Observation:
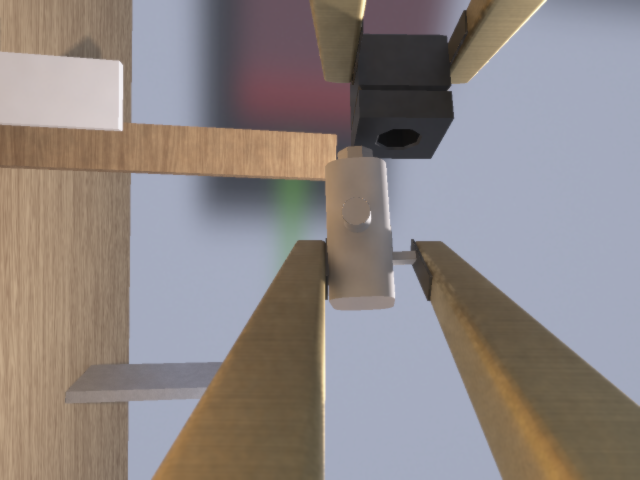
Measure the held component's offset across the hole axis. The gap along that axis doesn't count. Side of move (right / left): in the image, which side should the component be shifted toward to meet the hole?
Right
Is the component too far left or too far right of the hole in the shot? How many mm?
Left, 11.0 mm
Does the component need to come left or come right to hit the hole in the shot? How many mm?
Right, 11.0 mm
